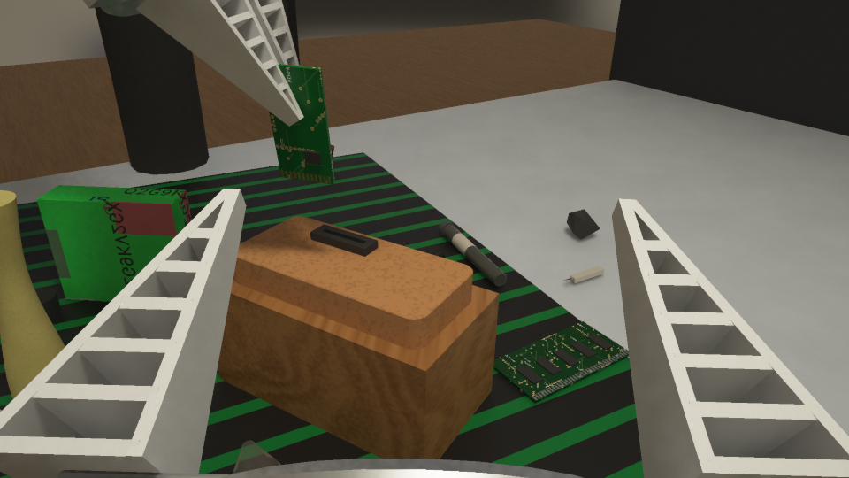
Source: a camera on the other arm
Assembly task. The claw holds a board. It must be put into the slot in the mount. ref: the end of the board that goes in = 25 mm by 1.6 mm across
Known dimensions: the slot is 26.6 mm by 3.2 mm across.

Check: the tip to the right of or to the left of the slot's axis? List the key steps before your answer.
Tip at (308, 180), slot at (343, 236)
Gap along the axis ≈ 39.7 mm
Pushed straight in, it lands at (314, 259)
Its miss has a component of 30.9 px to the left
Scale that way ≈ 2.07 px/mm
Offset = 30.9 / 2.07 = 14.9 mm
So: left
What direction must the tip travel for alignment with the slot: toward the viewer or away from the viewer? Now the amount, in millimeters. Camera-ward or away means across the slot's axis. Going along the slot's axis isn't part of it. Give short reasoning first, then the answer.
Tip at (308, 180), slot at (343, 236)
Gap along the axis ≈ 39.7 mm
Pushed straight in, it lands at (314, 259)
Its miss has a component of 21.3 px toward the viewer
Scale that way ≈ 0.95 px/mm
Offset = 21.3 / 0.95 = 22.4 mm
So: 22.4 mm away
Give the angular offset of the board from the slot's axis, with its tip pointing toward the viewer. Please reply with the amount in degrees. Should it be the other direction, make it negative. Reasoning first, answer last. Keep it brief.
If it were straight, the board would be seen about 69° from end-on
It's seen about 58° from end-on
Its upper end leans 69 - 58 = 11° toward the viewer, so its tip points away from the viewer
So: -11
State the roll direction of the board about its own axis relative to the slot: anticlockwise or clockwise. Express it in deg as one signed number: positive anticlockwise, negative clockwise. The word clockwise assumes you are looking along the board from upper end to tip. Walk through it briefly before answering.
Across its tip, its midline runs from (281, 176) to (334, 183)
Matched to the slot, that would run from (286, 172) to (330, 188)
So it's rolled about 16° anticlockwise
So: 16
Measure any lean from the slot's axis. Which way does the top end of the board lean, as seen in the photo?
Left
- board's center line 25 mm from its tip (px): (300, 129)
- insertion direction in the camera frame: [-0.01, 0.89, 0.45]
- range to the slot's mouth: 31.6 cm
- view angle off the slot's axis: 64 degrees
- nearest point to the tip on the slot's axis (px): (339, 161)
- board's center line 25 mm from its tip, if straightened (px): (303, 124)
